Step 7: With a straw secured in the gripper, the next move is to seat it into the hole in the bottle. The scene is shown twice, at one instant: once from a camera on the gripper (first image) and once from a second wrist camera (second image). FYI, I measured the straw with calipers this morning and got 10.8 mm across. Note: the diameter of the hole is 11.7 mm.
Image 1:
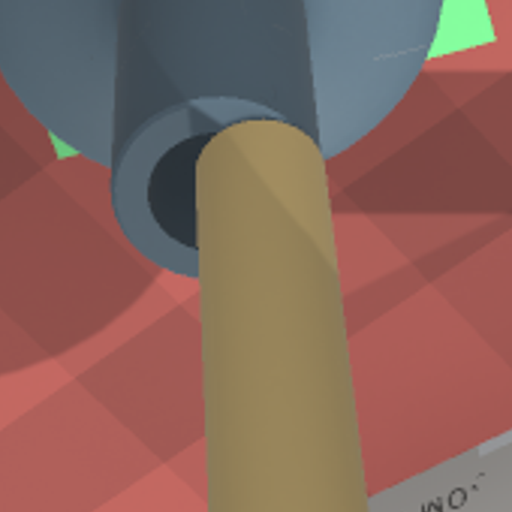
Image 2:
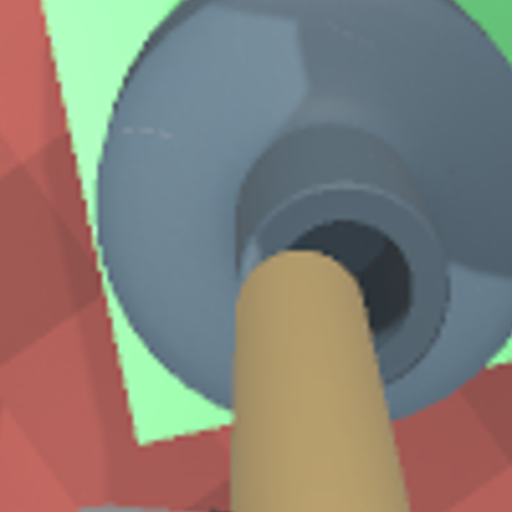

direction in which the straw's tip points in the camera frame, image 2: [-0.03, 0.03, 1.00]
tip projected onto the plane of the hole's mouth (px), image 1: (259, 170)
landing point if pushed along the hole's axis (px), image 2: (299, 312)

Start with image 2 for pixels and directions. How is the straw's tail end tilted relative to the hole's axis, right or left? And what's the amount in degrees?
1° left

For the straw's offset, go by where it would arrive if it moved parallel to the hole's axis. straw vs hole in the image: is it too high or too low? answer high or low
low

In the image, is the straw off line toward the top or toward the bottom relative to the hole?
Toward the bottom
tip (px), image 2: (300, 315)
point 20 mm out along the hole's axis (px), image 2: (355, 348)
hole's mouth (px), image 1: (217, 193)
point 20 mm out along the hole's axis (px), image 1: (221, 328)
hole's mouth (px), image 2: (343, 289)

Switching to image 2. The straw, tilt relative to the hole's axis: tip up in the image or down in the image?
down

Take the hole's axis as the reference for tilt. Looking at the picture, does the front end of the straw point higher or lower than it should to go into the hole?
lower
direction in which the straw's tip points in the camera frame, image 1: [0.00, -0.51, 0.86]
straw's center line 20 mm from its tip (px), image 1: (272, 318)
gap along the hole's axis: 0.8 mm
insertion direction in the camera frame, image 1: [0.01, -0.48, 0.88]
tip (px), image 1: (260, 175)

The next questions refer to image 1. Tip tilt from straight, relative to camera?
2° toward the camera.

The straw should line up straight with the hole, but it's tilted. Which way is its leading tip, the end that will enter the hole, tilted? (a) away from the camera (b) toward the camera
b
